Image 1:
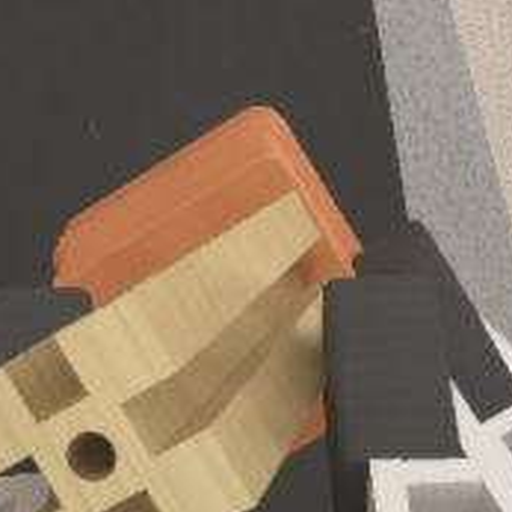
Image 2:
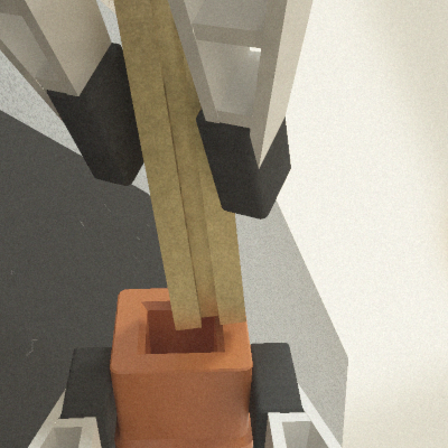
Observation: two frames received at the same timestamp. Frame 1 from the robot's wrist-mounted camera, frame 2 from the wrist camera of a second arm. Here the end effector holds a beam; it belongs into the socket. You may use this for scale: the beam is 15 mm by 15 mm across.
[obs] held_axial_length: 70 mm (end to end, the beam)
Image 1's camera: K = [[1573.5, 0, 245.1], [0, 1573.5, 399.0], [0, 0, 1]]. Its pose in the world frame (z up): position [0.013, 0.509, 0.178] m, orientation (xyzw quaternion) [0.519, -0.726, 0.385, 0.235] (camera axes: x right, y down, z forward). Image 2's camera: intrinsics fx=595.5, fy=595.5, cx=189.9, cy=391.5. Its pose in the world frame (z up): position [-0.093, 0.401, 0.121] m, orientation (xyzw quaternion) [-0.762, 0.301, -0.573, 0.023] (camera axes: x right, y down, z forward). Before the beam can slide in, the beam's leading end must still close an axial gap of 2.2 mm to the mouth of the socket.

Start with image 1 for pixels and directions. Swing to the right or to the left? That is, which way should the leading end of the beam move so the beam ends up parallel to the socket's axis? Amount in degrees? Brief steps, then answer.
Leading end at (269, 288)
50 mm back along its center line: (164, 387)
If it were straight, that would be at (290, 430)
The difference has a component of 126.4 px to the left
At about 13.51 px/mm, that's 126.4 / 13.51 = 9.4 mm
Its rear end leans asin(9.4 / 50) = 11° that way, so its leading end points to the right
So: Left, 11°
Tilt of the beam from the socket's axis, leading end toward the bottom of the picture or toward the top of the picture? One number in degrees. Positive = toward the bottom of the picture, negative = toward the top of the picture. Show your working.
Leading end at (269, 288)
50 mm back along its center line: (164, 387)
If it were straight, that would be at (290, 430)
The difference has a component of 39.3 px toward the top of the picture
At about 12.95 px/mm, that's 39.3 / 12.95 = 3.0 mm
Its rear end leans asin(3.0 / 50) = 3° that way, so its leading end points toward the bottom of the picture
So: 3
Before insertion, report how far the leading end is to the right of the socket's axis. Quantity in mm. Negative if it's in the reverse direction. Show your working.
Leading end at (269, 288), socket at (229, 337)
Gap along the axis ≈ 2.2 mm
Pushed straight in, it lands at (268, 284)
Its miss has a component of 39.1 px to the right
Scale that way ≈ 9.39 px/mm
Offset = 39.1 / 9.39 = 4.2 mm
So: 4.2
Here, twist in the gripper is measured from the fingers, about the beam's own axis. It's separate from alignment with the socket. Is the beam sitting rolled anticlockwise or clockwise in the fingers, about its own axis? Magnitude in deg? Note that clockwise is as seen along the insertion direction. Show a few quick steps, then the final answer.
Across its leading end, its midline runs from (232, 226) to (305, 350)
Square in the fingers, that would run from (266, 216) to (271, 358)
So it's rolled about 29° anticlockwise
So: Anticlockwise, 29°
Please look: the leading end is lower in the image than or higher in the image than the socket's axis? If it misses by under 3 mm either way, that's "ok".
Higher
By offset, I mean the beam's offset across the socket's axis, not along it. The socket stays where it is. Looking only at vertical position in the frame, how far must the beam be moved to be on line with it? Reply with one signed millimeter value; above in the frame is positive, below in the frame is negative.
-5.8 mm
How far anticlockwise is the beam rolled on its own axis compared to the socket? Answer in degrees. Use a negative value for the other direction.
-1
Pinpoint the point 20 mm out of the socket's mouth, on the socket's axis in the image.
(230, 388)
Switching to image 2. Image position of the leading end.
(210, 309)
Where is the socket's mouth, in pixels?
(180, 325)
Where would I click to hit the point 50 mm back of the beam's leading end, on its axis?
(172, 52)
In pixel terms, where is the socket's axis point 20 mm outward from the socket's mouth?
(177, 245)
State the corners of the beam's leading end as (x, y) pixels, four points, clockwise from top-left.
(177, 297), (242, 289), (246, 321), (175, 330)
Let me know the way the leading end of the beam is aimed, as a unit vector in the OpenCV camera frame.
[0.15, 0.80, 0.58]
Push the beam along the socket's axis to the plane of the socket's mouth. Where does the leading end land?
(210, 317)
